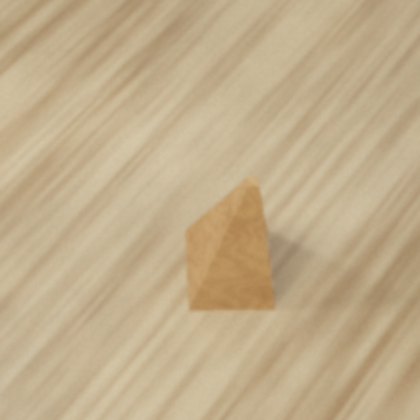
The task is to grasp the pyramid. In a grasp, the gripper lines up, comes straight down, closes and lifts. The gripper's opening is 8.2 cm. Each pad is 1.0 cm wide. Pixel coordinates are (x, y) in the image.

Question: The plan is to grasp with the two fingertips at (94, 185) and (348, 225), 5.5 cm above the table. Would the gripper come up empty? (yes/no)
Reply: no
